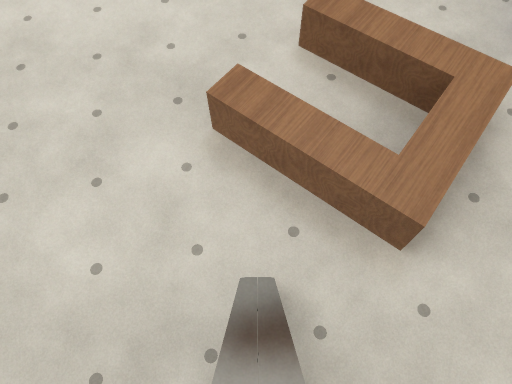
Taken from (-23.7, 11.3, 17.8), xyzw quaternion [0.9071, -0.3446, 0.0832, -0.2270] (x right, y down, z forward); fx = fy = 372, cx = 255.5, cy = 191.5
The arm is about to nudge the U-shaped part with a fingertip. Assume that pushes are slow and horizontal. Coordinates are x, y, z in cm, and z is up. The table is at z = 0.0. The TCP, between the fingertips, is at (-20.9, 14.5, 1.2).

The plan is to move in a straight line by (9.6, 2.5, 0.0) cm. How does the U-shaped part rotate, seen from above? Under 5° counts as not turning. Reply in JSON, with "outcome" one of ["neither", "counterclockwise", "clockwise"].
{"outcome": "neither"}
